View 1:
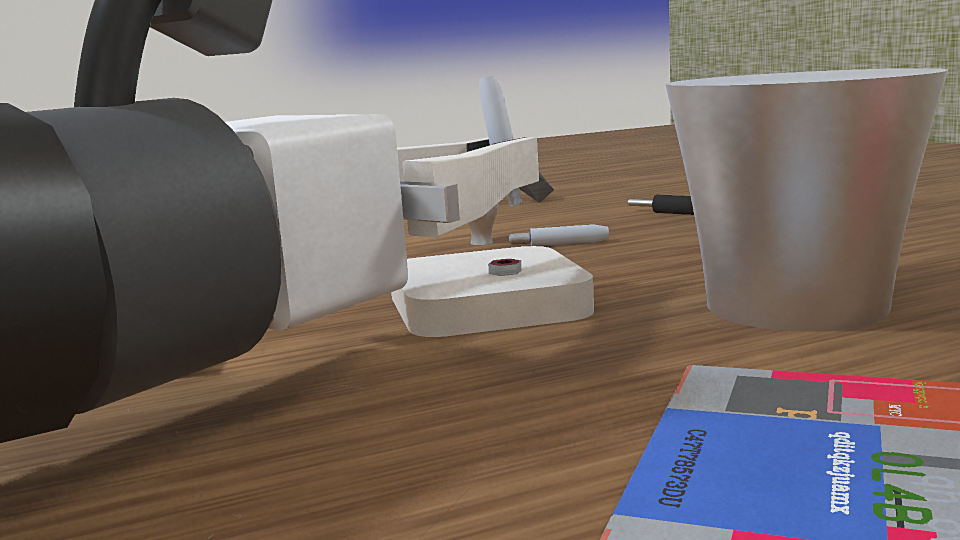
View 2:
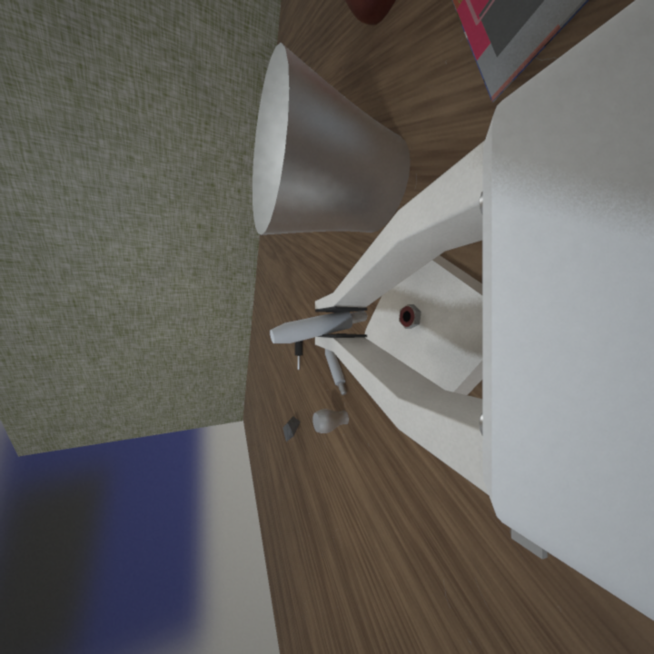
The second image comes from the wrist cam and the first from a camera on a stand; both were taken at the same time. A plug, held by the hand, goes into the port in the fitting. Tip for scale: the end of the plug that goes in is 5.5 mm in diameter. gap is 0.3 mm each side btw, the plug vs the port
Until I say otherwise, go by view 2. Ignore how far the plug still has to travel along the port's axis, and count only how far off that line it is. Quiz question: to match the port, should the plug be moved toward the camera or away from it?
Toward it
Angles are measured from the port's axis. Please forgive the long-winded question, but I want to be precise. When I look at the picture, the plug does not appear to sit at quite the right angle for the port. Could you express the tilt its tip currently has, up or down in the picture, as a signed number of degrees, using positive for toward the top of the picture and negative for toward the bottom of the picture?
+12°
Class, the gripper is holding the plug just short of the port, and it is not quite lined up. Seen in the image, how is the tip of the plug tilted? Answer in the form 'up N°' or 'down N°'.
up 12°
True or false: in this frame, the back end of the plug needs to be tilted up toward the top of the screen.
True
